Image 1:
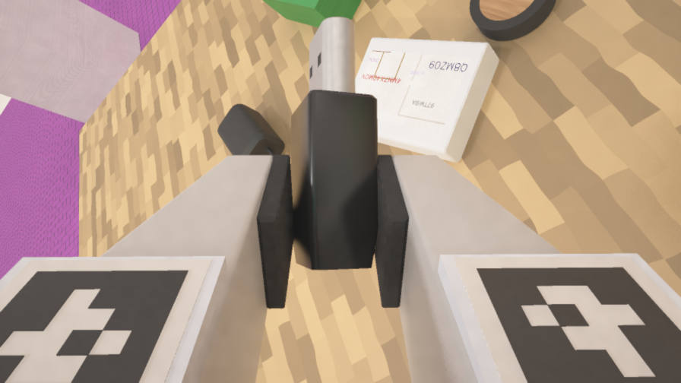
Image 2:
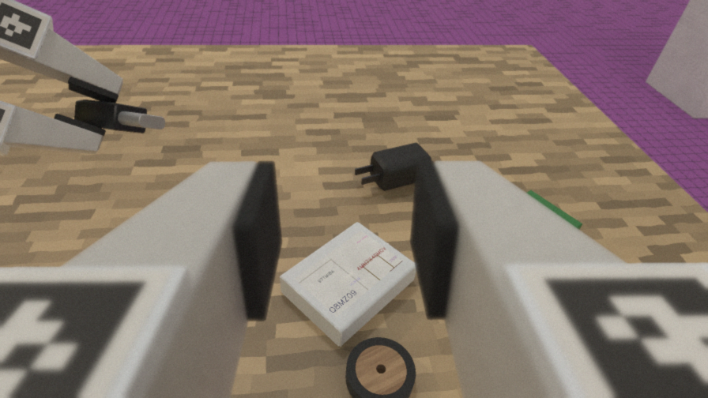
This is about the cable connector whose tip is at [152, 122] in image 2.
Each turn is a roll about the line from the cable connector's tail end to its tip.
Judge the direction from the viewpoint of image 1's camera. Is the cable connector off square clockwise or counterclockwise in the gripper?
clockwise
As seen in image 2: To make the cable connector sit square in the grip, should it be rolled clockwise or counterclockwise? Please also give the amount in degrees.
clockwise, 16.4°
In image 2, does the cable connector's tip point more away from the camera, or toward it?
toward
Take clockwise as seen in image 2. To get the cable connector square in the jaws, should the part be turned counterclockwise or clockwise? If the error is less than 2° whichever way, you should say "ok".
clockwise
